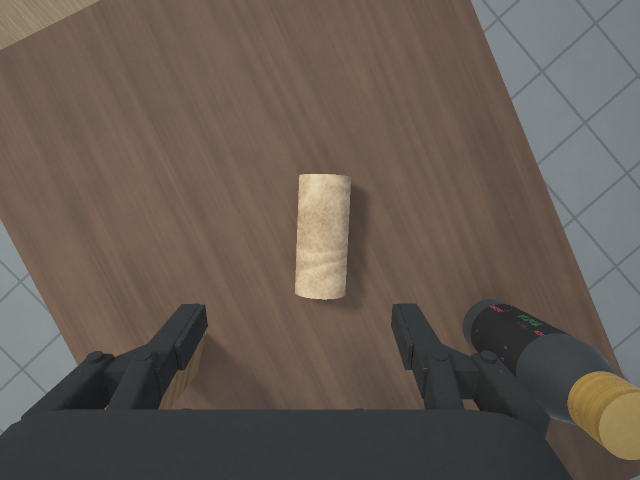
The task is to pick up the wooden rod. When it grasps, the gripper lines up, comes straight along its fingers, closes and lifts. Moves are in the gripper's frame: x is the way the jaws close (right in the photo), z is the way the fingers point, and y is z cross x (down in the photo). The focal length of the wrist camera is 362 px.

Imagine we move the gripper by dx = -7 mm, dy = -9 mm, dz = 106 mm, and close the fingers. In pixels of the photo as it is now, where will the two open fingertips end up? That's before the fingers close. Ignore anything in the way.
(242, 220) and (354, 219)

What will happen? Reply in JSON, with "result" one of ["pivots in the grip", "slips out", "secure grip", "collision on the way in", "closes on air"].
{"result": "secure grip"}
